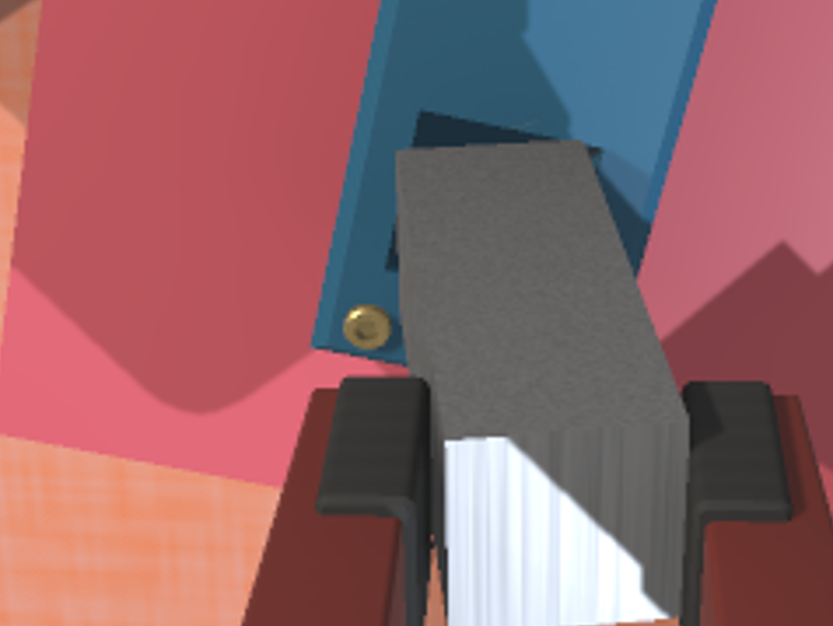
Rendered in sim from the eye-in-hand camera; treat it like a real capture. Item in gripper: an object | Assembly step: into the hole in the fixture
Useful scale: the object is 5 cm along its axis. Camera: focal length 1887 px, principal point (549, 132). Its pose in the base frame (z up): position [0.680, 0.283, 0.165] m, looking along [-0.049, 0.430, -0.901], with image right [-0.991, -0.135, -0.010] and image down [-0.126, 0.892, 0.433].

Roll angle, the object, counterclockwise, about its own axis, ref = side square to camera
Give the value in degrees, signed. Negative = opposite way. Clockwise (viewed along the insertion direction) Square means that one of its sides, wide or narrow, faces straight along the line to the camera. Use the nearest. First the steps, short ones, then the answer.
Across its leading end, its midline runs from (397, 233) to (580, 222)
Square to the camera, that would run from (400, 250) to (579, 204)
So it's rolled about 12° clockwise
Final answer: -12
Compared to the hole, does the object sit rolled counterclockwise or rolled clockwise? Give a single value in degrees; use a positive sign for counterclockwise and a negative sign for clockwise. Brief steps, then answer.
Across its leading end, its midline runs from (397, 233) to (580, 222)
Matched to the hole, that would run from (399, 215) to (578, 239)
So it's rolled about 12° counterclockwise
Final answer: 12
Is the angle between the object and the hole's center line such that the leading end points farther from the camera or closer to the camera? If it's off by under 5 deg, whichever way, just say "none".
none
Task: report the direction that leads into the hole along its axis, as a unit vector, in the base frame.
[0.00, 0.00, -1.00]
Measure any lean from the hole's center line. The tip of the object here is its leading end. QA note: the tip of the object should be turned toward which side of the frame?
Right
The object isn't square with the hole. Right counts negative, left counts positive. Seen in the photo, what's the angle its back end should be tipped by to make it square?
9°
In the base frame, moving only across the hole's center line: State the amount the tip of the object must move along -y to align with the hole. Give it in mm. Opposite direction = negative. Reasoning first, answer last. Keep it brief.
Move right ≈ 0.1 mm, along [-1.00, -0.05, 0.00]
Move farther from the camera ≈ 0.1 mm, along [-0.05, 1.00, 0.00]
y: 0.1 × -0.05 + 0.1 × 1.0 = 0.1 mm
Final answer: -0.1
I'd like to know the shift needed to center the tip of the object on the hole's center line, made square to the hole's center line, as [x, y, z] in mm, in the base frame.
[-0.1, 0.1, 0.0]
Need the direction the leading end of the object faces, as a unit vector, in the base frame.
[0.16, 0.03, -0.99]
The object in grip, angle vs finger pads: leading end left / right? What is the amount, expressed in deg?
9 deg left
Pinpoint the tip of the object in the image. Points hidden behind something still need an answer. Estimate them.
(489, 227)
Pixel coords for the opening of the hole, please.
(492, 210)
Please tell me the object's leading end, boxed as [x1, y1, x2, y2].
[395, 139, 582, 313]
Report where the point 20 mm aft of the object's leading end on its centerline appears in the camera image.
(516, 331)
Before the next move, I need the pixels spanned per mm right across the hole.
9.8
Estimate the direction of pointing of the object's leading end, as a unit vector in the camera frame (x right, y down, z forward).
[-0.15, -0.42, 0.89]
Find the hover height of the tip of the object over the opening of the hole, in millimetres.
3.8
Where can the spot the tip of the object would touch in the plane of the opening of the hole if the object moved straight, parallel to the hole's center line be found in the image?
(491, 209)
